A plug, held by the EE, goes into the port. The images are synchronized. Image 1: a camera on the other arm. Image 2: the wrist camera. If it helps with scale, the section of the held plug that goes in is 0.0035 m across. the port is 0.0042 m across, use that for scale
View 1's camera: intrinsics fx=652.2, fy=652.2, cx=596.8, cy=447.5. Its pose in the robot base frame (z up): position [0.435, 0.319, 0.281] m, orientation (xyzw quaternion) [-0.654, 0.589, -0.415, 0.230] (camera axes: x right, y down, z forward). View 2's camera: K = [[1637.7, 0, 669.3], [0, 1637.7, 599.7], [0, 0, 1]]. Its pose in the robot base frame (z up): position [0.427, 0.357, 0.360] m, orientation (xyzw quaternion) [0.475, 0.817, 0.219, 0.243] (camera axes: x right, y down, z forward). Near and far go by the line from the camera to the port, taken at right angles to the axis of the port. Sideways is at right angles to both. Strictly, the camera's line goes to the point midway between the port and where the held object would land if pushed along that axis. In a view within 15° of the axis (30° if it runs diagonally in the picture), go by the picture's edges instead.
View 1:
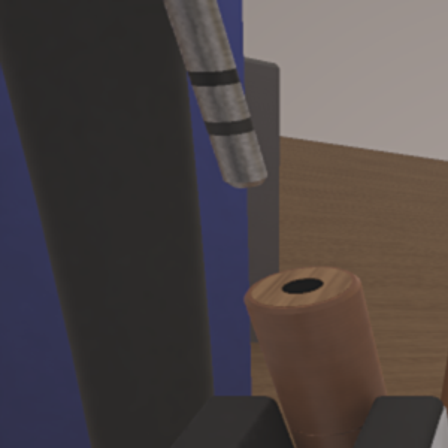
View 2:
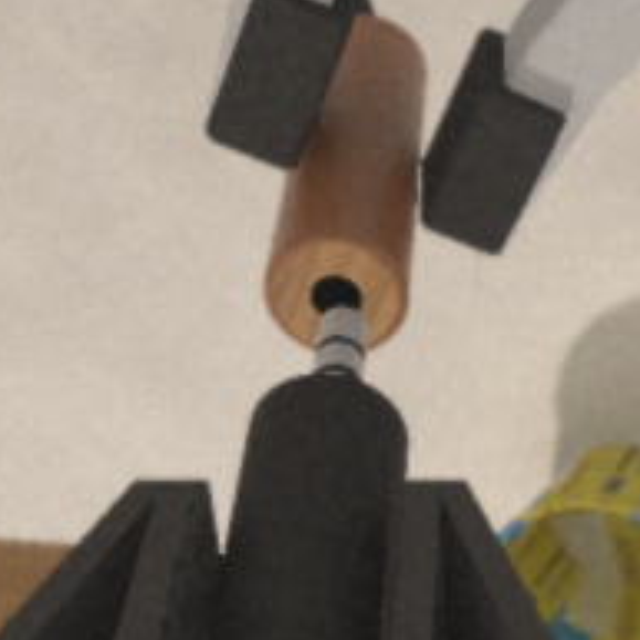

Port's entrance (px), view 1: [302, 286]
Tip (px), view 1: [247, 183]
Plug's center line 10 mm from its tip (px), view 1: [205, 49]
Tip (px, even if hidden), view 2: [344, 324]
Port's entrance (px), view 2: [336, 297]
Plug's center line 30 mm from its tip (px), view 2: [307, 599]
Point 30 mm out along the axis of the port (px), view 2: [301, 537]
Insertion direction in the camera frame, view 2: [-0.07, -0.67, 0.74]
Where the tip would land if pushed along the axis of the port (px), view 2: [355, 243]
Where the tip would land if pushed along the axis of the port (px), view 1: [286, 308]
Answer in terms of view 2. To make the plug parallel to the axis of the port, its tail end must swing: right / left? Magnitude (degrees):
0.0°
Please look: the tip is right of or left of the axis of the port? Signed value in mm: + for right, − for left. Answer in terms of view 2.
0.9
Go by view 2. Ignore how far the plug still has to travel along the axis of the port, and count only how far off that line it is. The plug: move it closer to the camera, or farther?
Farther
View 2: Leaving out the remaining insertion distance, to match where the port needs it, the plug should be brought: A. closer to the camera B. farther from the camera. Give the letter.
B
